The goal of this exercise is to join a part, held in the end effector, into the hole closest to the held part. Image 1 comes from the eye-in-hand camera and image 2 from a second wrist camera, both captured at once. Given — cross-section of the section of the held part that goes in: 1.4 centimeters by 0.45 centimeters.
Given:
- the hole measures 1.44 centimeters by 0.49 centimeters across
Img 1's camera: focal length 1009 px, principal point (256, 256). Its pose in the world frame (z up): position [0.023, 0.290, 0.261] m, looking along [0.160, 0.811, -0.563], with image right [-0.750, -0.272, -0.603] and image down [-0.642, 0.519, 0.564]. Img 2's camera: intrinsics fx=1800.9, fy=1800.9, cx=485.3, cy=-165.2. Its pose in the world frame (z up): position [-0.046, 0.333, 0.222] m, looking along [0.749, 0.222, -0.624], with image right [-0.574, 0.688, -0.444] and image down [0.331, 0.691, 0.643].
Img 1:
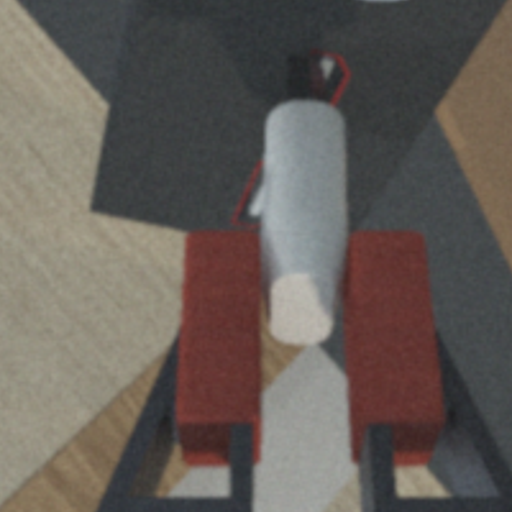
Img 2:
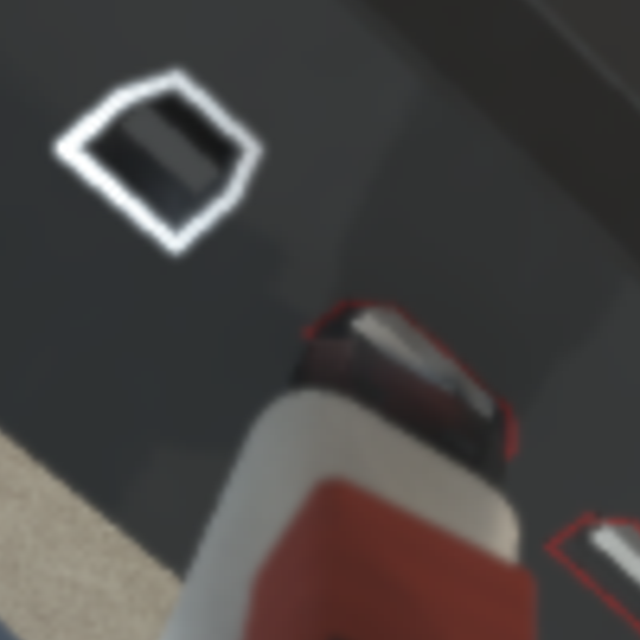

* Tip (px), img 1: (304, 100)
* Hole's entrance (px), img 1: (313, 96)
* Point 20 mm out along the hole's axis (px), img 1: (308, 230)
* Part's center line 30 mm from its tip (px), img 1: (302, 294)
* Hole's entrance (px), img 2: (422, 383)
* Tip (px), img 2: (407, 402)
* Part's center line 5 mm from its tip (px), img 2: (393, 450)
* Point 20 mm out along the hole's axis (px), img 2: (398, 625)
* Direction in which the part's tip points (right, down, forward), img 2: [0.12, -0.26, 0.96]
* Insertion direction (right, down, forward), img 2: [0.03, -0.33, 0.94]
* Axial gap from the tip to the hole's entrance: 1.0 mm
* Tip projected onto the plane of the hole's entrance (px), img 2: (408, 393)
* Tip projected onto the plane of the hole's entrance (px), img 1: (304, 94)
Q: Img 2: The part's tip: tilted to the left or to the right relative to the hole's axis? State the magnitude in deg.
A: Right, 6°
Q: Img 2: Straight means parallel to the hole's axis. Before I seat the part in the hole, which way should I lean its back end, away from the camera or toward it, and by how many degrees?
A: Away from the camera, by 4 degrees.
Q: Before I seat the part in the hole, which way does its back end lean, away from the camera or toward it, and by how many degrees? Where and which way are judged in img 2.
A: Toward the camera, by 4 degrees.
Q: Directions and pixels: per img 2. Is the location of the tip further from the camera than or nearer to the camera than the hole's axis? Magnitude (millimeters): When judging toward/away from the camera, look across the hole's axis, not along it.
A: Further, 0.8 mm
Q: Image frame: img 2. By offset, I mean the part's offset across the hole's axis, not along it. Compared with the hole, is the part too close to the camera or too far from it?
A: Too far
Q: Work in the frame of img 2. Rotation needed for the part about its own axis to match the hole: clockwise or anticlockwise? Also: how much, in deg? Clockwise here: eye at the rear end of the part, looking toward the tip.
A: Clockwise, 16°
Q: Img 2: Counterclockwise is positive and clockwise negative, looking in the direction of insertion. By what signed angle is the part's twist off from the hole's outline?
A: +16°
